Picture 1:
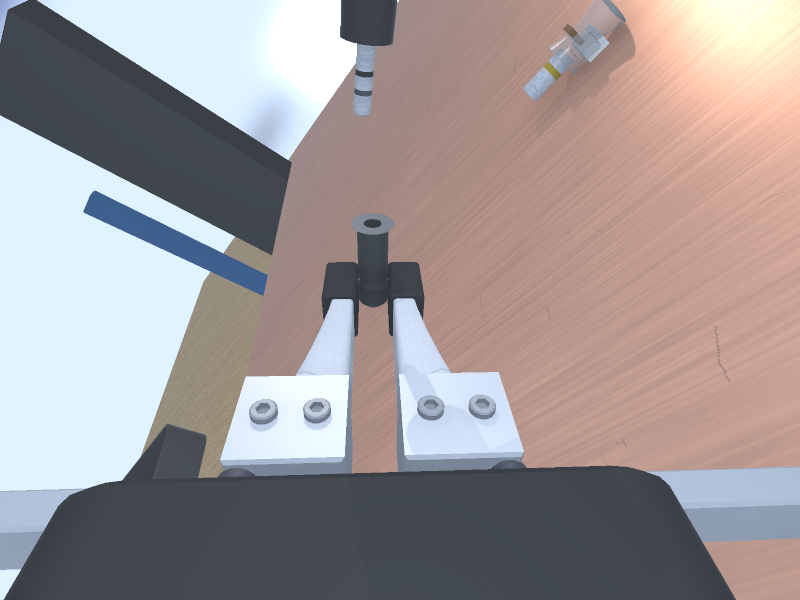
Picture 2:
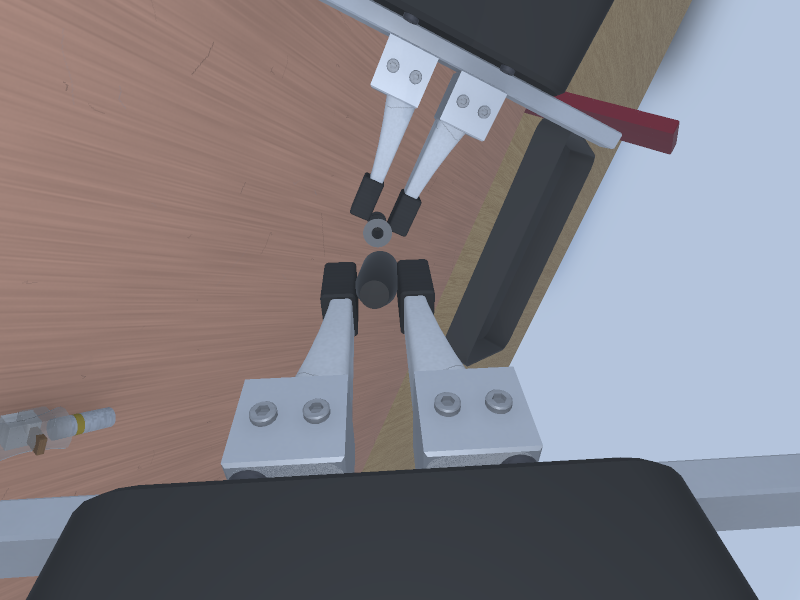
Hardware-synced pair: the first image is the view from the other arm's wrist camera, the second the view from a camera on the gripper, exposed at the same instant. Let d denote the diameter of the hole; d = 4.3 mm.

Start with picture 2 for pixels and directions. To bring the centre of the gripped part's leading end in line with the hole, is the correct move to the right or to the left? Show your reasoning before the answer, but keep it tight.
Tip at (382, 259), hole at (377, 233)
Gap along the axis ≈ 24.2 mm
Pushed straight in, it lands at (380, 240)
Its miss has a component of 2.9 px to the right
Scale that way ≈ 2.83 px/mm
Offset = 2.9 / 2.83 = 1.0 mm
Answer: left

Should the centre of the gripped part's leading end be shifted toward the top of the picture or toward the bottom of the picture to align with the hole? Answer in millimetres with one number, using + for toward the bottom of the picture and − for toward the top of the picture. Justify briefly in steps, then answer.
Tip at (382, 259), hole at (377, 233)
Gap along the axis ≈ 24.2 mm
Pushed straight in, it lands at (380, 240)
Its miss has a component of 7.7 px toward the bottom of the picture
Scale that way ≈ 2.78 px/mm
Offset = 7.7 / 2.78 = 2.8 mm
Answer: -2.8

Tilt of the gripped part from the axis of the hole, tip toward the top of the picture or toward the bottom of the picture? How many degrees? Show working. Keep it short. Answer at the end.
Tip at (382, 259)
30 mm back along its center line: (377, 282)
If it were straight, that would be at (385, 292)
The difference has a component of 10.0 px toward the top of the picture
At about 3.87 px/mm, that's 10.0 / 3.87 = 2.6 mm
Its back end leans asin(2.6 / 30) = 5° that way, so its tip points toward the bottom of the picture
Answer: down, 5°

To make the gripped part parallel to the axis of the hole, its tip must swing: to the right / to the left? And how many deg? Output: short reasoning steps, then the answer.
Tip at (382, 259)
30 mm back along its center line: (377, 282)
If it were straight, that would be at (385, 292)
The difference has a component of 7.6 px to the left
At about 4.1 px/mm, that's 7.6 / 4.1 = 1.9 mm
Its back end leans asin(1.9 / 30) = 4° that way, so its tip points to the right
Answer: left, 4°

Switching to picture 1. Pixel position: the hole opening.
(372, 223)

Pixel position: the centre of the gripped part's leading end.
(361, 114)

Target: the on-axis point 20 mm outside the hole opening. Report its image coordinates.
(371, 138)

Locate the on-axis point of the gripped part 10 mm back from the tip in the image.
(365, 62)

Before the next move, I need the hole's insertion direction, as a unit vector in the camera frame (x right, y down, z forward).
[-0.03, 0.79, 0.62]

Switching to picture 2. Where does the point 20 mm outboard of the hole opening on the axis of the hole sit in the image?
(378, 247)

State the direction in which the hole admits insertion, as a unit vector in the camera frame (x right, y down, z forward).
[-0.06, -0.35, 0.94]

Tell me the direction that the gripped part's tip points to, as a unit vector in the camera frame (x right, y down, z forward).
[0.01, -0.27, 0.96]

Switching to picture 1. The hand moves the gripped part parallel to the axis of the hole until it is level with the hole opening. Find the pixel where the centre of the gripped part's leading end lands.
(363, 219)

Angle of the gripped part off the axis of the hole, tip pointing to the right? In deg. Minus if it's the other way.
-5

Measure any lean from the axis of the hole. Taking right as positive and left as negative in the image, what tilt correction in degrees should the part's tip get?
5°
